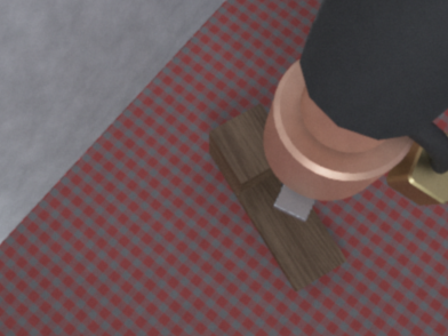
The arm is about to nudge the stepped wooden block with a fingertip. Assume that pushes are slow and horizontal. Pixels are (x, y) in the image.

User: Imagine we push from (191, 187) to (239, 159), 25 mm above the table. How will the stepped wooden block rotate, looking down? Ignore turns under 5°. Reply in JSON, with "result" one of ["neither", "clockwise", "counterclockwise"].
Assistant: {"result": "clockwise"}
